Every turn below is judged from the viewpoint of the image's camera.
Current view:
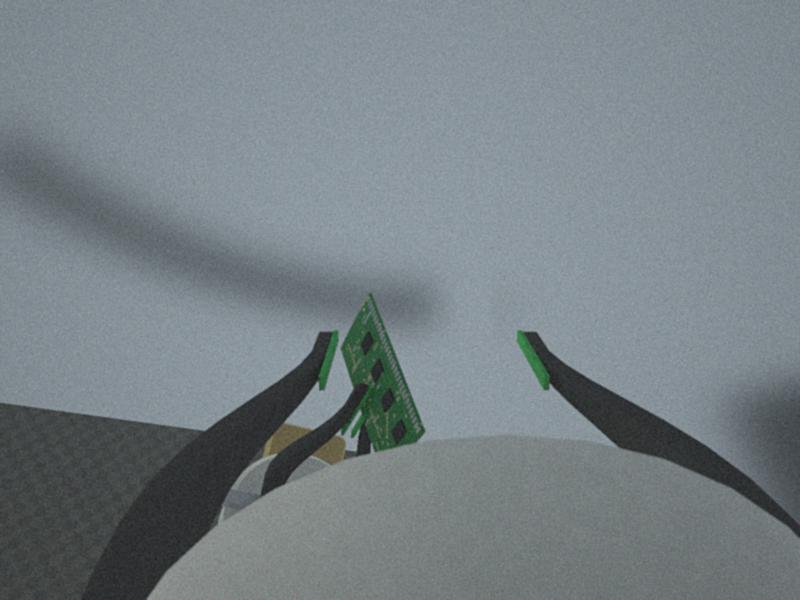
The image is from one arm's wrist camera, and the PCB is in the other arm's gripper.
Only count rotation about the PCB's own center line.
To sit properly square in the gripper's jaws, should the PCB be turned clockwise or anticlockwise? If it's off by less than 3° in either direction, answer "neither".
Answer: Clockwise

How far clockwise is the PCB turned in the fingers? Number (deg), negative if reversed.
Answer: -23
